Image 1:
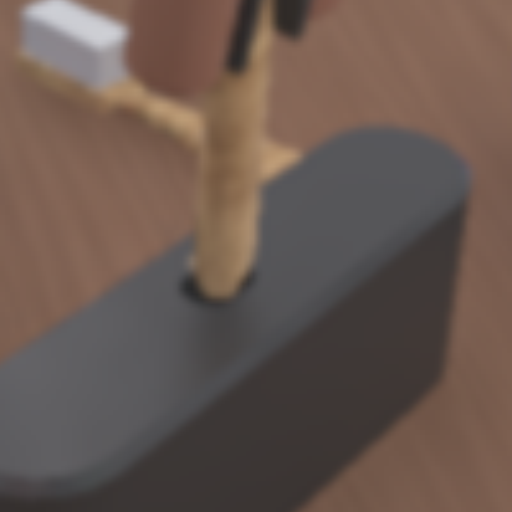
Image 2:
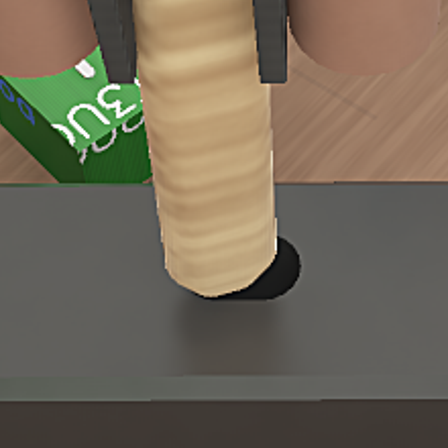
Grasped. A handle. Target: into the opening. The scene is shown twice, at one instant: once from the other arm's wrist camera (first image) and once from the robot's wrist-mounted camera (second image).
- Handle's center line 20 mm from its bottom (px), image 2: [211, 153]
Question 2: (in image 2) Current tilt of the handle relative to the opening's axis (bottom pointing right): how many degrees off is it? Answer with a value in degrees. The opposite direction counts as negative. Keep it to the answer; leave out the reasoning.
0.0
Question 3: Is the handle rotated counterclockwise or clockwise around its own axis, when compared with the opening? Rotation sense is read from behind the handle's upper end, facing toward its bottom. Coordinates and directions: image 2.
Counterclockwise
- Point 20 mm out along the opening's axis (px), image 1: [224, 153]
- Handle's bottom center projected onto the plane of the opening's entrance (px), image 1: [221, 291]
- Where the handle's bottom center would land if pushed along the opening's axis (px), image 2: [223, 282]
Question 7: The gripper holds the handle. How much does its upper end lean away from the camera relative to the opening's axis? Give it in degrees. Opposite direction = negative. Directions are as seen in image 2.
-0.8
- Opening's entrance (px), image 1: [217, 281]
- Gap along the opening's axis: 1.3 mm
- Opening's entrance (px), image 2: [240, 266]
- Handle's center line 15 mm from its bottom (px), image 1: [228, 188]
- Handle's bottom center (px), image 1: [221, 283]
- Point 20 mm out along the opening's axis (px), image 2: [230, 143]
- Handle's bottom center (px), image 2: [223, 275]
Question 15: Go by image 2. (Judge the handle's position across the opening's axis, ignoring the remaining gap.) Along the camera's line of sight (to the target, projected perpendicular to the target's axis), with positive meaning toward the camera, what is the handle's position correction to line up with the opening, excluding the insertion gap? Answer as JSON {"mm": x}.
{"mm": -1.7}
